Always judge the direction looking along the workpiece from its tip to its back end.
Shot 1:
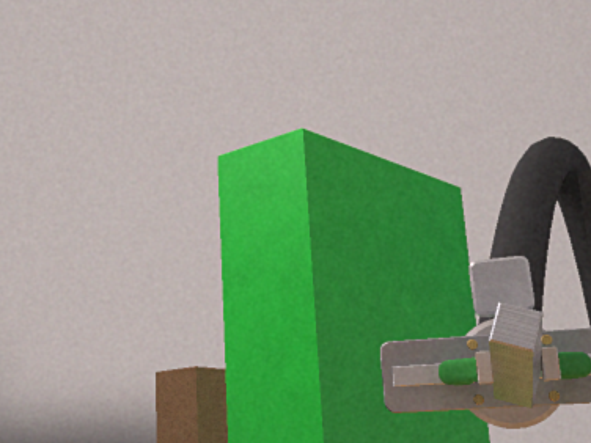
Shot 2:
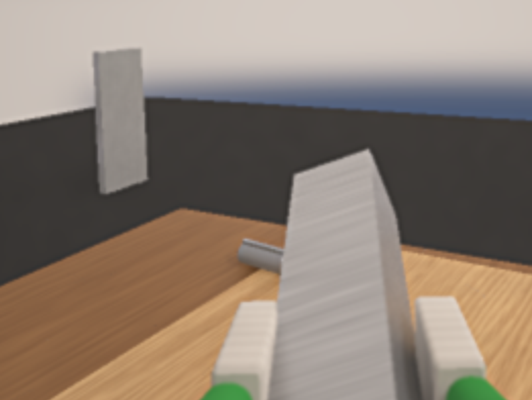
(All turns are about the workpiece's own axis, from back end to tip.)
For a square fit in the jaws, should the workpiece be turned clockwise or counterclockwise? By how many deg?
20 degrees counterclockwise
